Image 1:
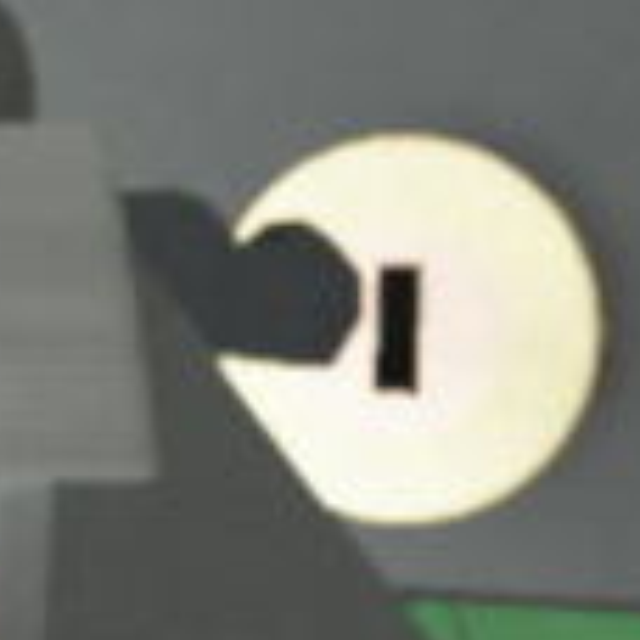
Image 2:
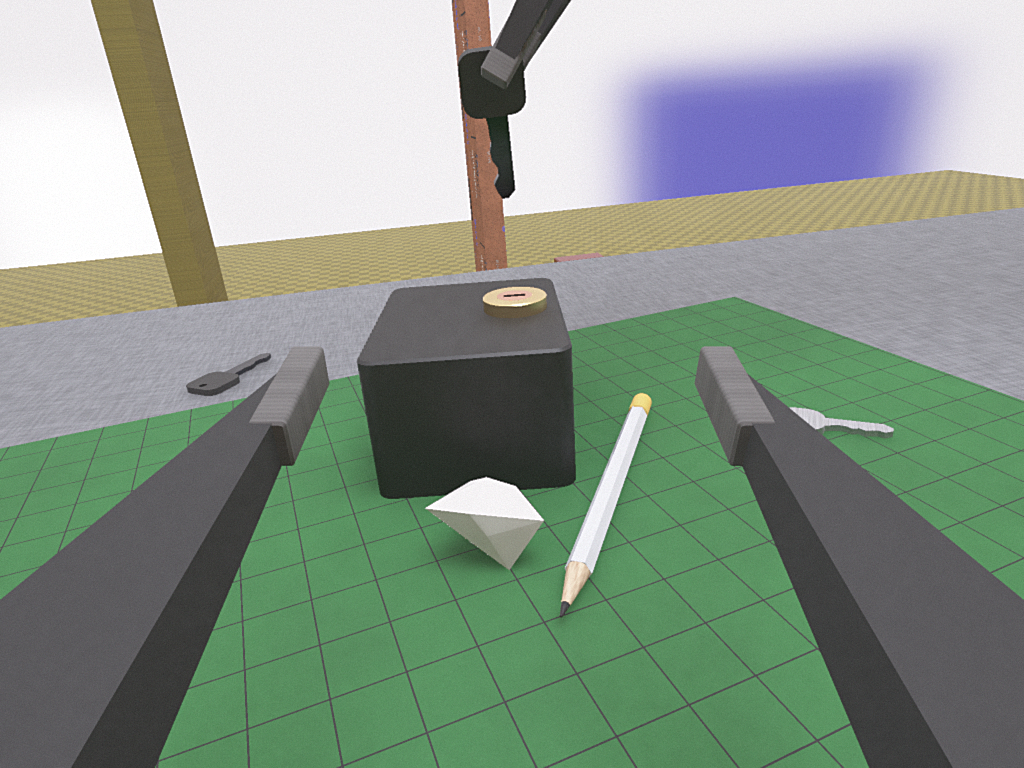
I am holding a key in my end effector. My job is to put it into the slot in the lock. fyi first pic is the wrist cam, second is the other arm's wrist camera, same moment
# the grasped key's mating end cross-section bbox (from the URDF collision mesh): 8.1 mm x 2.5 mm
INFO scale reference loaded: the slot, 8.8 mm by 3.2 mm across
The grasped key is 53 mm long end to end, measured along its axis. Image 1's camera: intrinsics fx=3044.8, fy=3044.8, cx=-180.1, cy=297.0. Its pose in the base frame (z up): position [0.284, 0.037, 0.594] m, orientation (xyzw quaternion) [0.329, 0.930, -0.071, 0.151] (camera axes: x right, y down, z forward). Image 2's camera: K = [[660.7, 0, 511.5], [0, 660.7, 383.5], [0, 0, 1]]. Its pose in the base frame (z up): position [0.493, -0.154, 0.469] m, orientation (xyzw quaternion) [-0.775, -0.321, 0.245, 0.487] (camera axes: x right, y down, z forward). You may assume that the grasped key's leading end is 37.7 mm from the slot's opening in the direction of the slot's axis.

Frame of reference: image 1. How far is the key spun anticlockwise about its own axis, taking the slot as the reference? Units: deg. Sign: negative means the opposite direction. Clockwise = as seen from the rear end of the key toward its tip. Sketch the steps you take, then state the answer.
Across its tip, its midline runs from (343, 320) to (344, 275)
Matched to the slot, that would run from (342, 320) to (344, 275)
So it's rolled about 2° anticlockwise
Answer: +2
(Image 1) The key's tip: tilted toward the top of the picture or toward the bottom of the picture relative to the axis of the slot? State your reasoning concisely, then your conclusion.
Tip at (343, 298)
10 mm back along its center line: (245, 280)
If it were straight, that would be at (310, 291)
The difference has a component of 11.7 px toward the top of the picture
At about 19.85 px/mm, that's 11.7 / 19.85 = 0.6 mm
Its rear end leans asin(0.6 / 10) = 3° that way, so its tip points toward the bottom of the picture
Answer: down
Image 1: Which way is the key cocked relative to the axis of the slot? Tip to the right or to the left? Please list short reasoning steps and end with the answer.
Tip at (343, 298)
10 mm back along its center line: (245, 280)
If it were straight, that would be at (310, 291)
The difference has a component of 67.7 px to the left
At about 19.75 px/mm, that's 67.7 / 19.75 = 3.4 mm
Its rear end leans asin(3.4 / 10) = 20° that way, so its tip points to the right
Answer: right
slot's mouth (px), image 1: (397, 328)
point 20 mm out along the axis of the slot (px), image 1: (347, 321)
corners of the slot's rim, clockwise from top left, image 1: (375, 260), (425, 262), (419, 397), (370, 395)
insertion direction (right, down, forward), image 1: [0.33, 0.03, 0.94]
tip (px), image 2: (505, 197)
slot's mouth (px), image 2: (514, 295)
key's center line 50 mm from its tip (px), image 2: (489, 56)
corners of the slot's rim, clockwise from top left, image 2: (503, 295), (525, 293), (525, 295), (503, 297)
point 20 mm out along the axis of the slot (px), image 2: (511, 245)
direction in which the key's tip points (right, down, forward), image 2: [0.10, 0.71, 0.70]
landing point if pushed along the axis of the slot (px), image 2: (512, 293)
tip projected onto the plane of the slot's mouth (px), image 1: (439, 317)
